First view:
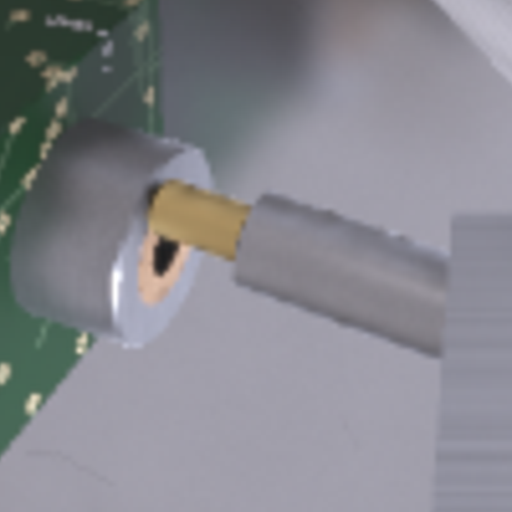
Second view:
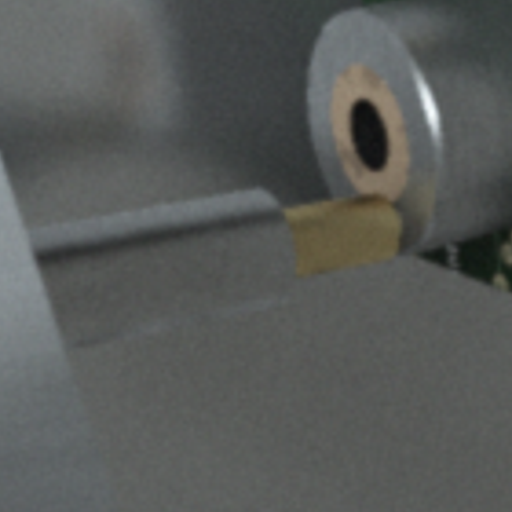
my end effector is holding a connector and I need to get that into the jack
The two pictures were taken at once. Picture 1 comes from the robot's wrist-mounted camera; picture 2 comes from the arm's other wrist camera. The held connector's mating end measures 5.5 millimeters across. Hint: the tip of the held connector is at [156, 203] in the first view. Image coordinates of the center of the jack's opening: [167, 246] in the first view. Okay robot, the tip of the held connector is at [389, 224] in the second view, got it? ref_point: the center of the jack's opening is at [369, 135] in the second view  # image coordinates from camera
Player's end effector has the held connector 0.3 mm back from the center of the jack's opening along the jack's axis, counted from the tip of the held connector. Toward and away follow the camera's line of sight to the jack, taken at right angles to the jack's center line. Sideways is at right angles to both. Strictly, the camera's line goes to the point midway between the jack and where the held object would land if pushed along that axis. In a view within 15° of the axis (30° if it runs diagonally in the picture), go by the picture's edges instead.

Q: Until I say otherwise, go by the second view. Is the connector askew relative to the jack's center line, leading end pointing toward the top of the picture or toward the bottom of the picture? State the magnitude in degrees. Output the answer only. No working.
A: Down, 4 degrees
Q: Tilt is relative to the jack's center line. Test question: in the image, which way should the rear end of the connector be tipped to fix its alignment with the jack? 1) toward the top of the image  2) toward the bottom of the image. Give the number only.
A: 2
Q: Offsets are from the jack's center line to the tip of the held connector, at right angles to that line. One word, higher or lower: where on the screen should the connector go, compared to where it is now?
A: higher
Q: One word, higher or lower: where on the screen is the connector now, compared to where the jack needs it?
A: lower
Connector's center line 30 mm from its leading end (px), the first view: [437, 303]
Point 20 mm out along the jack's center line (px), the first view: [346, 301]
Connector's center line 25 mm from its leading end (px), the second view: [101, 279]
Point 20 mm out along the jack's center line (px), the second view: [142, 191]
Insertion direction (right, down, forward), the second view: [0.92, -0.23, 0.33]
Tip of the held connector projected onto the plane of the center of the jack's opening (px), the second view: [392, 224]
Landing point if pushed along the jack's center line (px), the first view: [154, 202]
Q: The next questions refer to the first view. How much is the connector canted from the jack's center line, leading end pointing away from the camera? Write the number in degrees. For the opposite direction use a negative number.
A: -3
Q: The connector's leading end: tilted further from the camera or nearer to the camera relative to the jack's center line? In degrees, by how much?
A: Nearer, 3 degrees
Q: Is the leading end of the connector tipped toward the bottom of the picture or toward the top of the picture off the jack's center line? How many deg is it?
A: Up, 3 degrees
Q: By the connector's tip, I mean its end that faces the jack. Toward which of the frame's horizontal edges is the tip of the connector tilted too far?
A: Toward the top edge
